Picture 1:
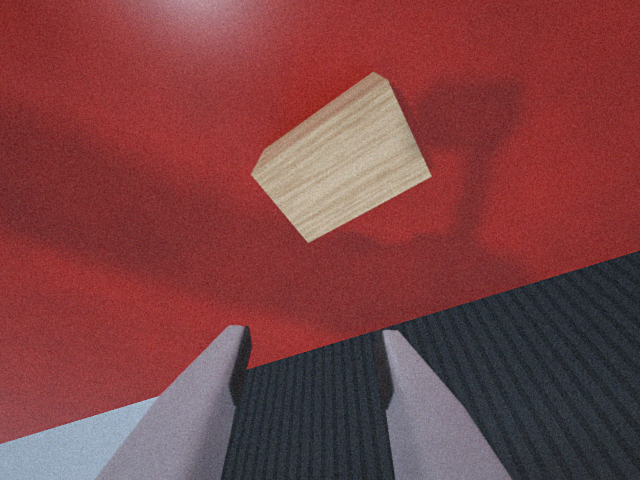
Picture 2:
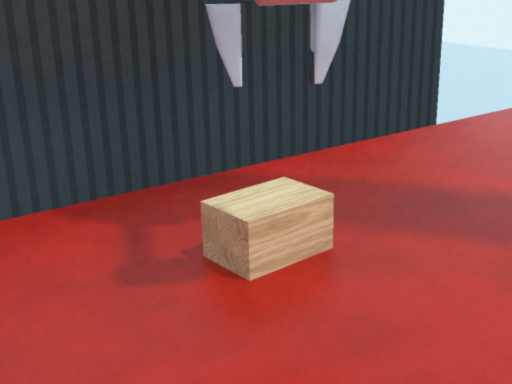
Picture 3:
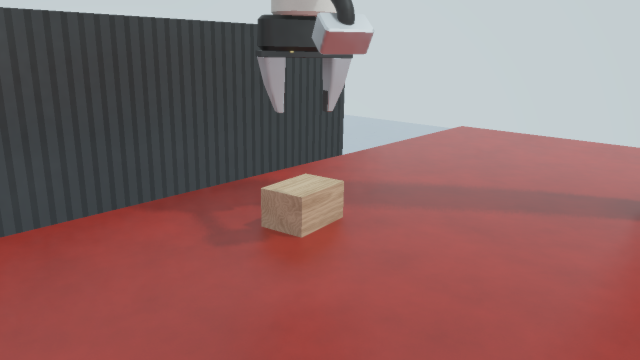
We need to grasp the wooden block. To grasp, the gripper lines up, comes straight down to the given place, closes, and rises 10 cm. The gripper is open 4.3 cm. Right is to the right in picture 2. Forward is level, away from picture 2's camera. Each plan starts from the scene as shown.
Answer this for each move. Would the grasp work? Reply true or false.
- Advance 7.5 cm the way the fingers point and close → false
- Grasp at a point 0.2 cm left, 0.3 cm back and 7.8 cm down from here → false
